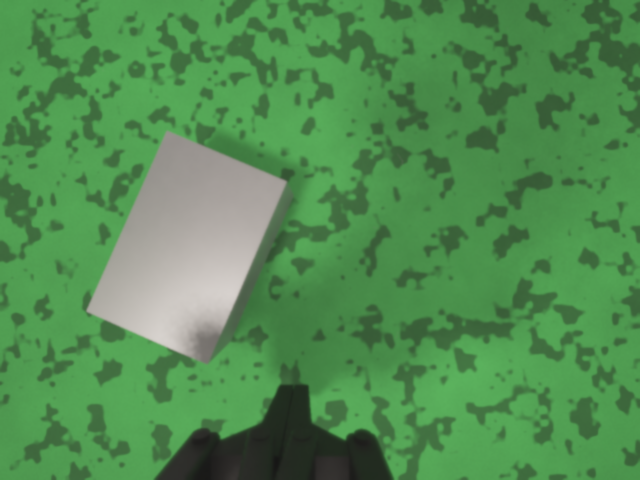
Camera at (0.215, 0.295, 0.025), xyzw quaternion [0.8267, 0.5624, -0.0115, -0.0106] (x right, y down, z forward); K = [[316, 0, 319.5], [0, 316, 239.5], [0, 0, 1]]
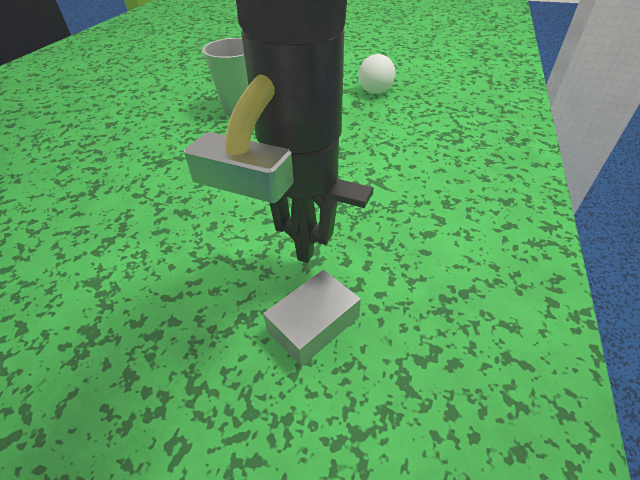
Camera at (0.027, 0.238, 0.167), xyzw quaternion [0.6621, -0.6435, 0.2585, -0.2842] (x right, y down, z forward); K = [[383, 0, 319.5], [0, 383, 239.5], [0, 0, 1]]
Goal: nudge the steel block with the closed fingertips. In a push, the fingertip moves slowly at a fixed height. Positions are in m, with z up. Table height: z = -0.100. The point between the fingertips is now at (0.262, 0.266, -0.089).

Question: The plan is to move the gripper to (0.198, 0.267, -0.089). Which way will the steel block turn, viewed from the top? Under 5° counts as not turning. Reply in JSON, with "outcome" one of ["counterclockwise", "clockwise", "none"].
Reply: {"outcome": "counterclockwise"}
